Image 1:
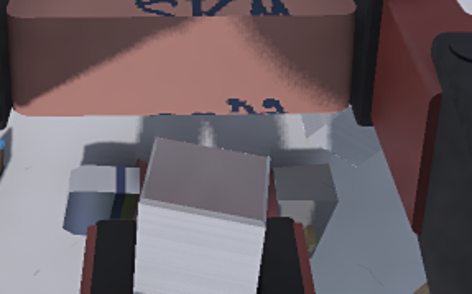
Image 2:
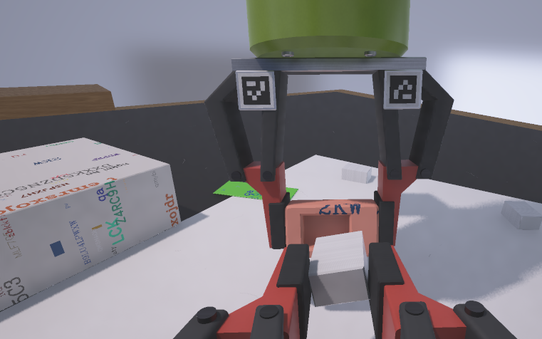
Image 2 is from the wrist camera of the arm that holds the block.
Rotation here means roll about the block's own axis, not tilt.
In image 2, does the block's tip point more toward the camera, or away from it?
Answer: away
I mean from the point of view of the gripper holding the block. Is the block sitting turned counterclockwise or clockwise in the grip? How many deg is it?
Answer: counterclockwise, 10°
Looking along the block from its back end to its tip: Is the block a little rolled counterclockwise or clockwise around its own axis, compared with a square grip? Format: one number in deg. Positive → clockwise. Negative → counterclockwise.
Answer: -10
